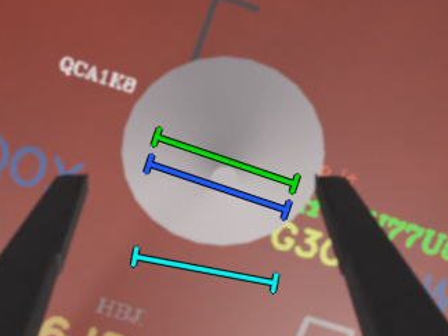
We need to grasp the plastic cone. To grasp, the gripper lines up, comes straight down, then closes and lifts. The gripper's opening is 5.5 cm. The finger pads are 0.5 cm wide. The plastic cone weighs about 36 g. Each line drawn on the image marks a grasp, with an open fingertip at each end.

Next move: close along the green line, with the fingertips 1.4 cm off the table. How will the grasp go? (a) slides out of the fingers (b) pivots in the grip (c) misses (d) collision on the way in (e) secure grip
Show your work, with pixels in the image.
Open fingertips: [156, 136] and [294, 183]
Way in: clear.
The fingers overlap it by 0.8 cm from their tips.
They meet a corner or a slope.
That's too steep for friction to hold.
Answer: a
